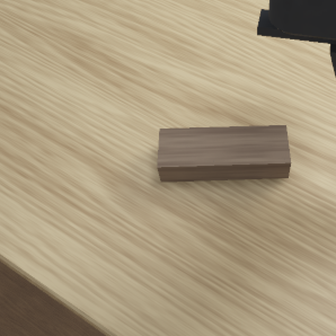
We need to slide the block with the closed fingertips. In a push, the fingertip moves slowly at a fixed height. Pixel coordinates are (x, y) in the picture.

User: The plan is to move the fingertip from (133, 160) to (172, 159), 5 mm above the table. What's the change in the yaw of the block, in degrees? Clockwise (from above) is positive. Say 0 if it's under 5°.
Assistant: 0
